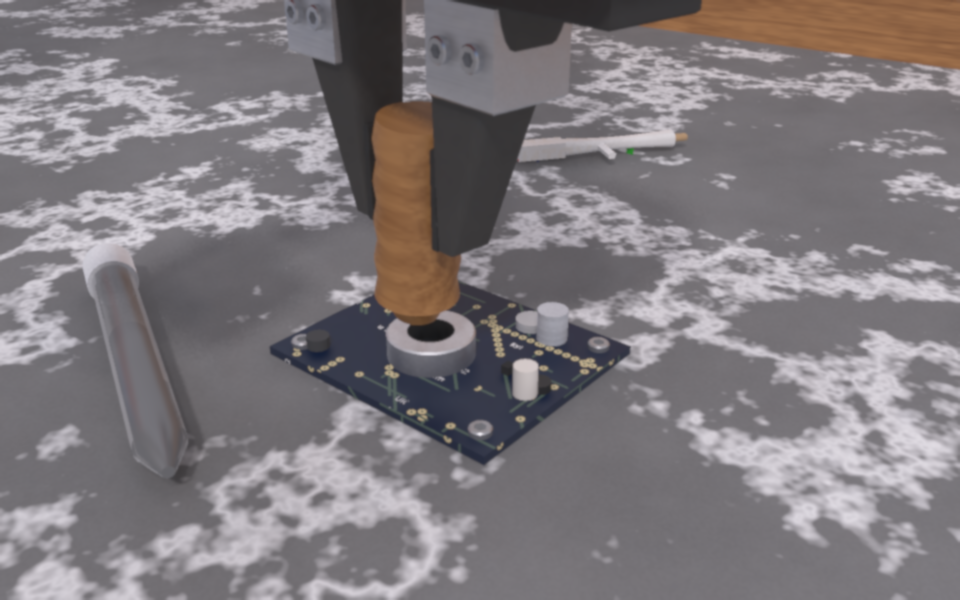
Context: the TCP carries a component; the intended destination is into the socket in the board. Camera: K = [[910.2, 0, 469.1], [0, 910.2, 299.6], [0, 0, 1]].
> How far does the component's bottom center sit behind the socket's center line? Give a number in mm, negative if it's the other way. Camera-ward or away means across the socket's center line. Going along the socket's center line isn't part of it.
-6.3
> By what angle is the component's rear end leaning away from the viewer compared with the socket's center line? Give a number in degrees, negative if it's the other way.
-5
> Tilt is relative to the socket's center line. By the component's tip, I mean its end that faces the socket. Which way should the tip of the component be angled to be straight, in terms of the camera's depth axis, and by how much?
Toward the camera, 5°
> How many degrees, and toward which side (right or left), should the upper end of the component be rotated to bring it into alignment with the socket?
2° to the left
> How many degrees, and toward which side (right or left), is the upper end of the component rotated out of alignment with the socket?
2° to the right
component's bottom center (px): x=416, y=312
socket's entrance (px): x=430, y=330
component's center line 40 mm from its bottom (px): x=419, y=141
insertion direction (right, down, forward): [0.00, 0.88, 0.47]
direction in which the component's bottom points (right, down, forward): [-0.04, 0.83, 0.55]
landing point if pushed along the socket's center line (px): x=417, y=344
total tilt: 6 degrees
